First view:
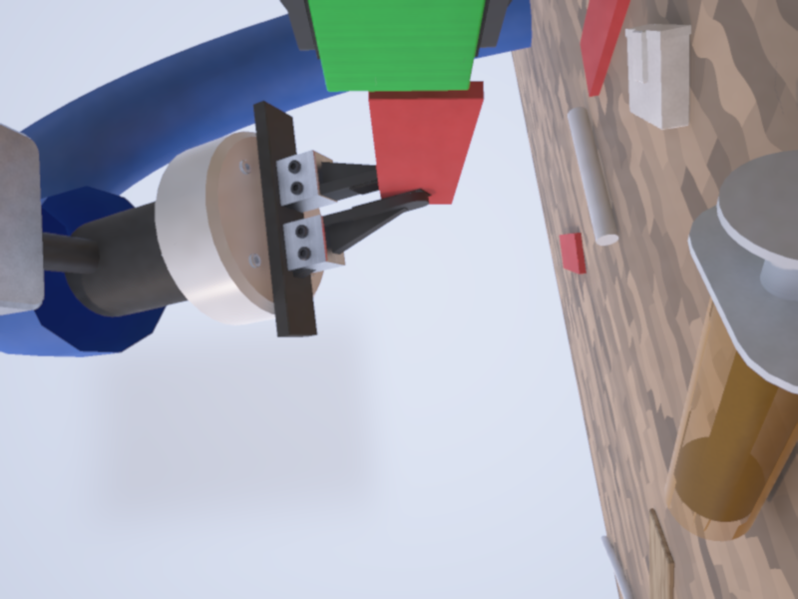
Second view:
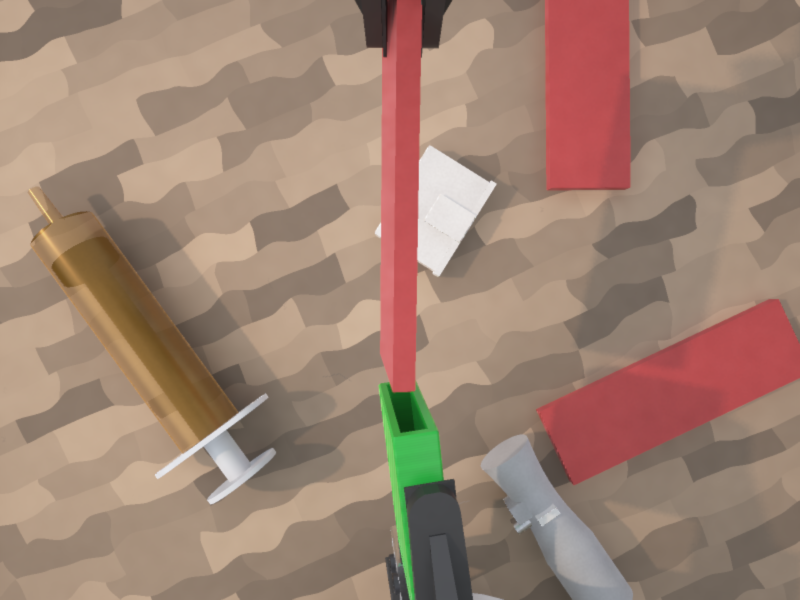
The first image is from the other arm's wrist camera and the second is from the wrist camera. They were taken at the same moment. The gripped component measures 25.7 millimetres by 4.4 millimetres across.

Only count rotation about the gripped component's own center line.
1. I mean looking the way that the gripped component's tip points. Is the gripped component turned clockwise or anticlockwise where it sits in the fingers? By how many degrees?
Anticlockwise, 7°
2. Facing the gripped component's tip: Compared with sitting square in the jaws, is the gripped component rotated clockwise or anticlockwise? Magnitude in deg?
Clockwise, 7°
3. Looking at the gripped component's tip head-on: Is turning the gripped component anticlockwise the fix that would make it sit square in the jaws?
Yes
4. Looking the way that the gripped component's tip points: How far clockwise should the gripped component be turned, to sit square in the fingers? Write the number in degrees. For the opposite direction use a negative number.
7
